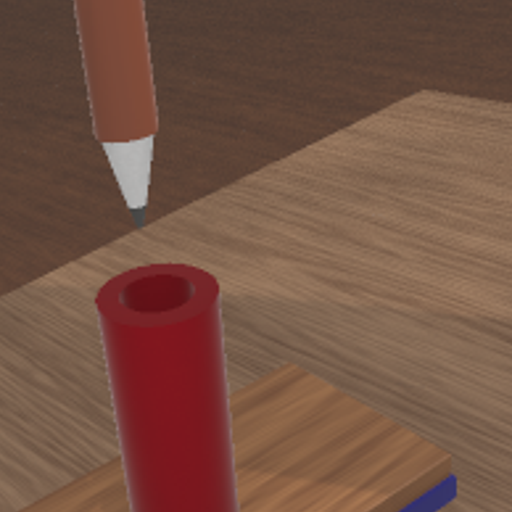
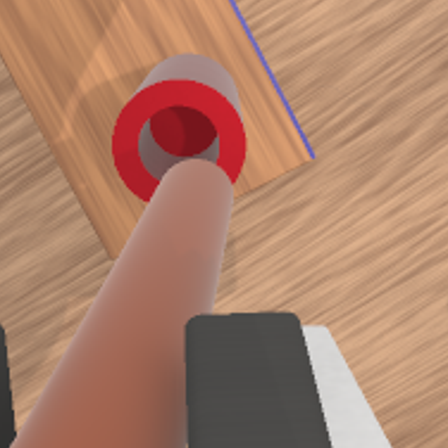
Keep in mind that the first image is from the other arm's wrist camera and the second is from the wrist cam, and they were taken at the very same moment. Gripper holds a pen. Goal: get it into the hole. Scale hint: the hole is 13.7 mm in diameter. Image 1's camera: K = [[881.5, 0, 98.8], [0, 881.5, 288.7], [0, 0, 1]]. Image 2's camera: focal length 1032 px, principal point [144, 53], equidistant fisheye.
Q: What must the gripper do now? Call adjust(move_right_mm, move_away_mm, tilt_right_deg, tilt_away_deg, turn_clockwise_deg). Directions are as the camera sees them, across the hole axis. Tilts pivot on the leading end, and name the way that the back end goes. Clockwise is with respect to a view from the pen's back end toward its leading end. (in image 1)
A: adjust(1.3, 4.5, 0, -3, 0)
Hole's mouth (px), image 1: [156, 293]
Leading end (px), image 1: [140, 227]
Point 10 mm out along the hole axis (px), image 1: [150, 244]
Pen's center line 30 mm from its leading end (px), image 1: [115, 49]
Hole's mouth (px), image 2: [178, 145]
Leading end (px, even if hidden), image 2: [204, 173]
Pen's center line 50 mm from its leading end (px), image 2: [172, 261]
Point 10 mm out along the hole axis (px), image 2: [176, 155]
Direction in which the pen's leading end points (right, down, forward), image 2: [0.12, -0.07, 0.99]
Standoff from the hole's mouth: 16 mm
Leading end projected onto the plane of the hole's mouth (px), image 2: [205, 155]
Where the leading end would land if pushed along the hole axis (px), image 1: [151, 306]
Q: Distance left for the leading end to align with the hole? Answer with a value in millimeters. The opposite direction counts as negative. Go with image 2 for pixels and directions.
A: 4
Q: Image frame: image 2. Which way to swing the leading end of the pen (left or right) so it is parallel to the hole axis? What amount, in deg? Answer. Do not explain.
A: Left, 3°
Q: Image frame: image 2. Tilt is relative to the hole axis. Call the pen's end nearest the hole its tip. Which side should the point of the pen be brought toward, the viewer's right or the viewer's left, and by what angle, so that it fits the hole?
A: The viewer's left, 3°
